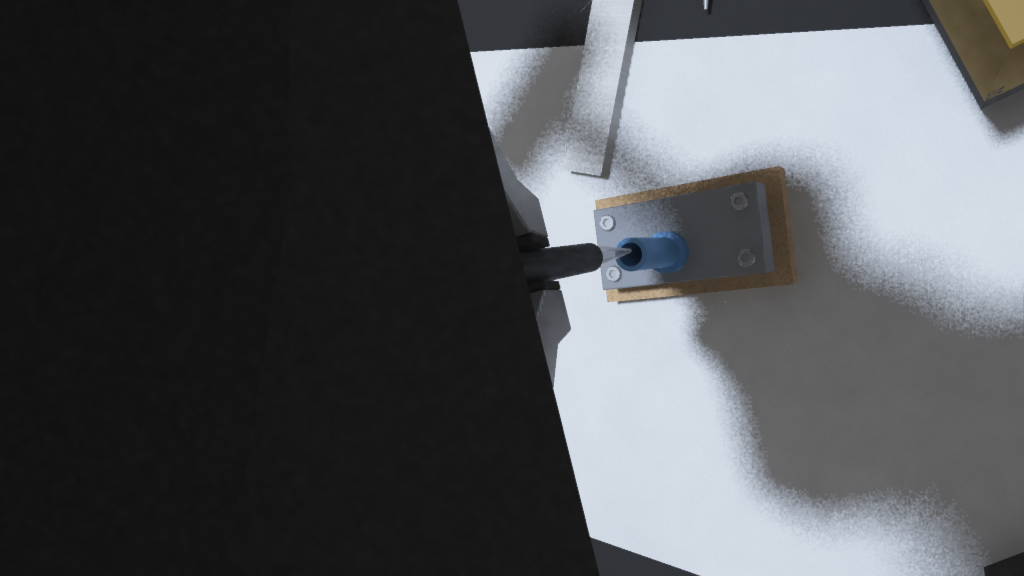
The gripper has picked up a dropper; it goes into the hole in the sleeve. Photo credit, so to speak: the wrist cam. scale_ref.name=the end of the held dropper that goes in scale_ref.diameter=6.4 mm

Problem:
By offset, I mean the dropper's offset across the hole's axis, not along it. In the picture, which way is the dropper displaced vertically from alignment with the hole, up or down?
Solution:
Up
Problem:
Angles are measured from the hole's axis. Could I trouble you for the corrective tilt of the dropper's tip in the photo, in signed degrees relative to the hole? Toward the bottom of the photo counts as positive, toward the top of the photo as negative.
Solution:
+2.2°
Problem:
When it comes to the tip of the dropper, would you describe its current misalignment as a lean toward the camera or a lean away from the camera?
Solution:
Away
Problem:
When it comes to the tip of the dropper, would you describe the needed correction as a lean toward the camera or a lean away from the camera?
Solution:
Toward
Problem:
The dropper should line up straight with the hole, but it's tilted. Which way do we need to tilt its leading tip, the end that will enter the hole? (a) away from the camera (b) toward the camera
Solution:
b
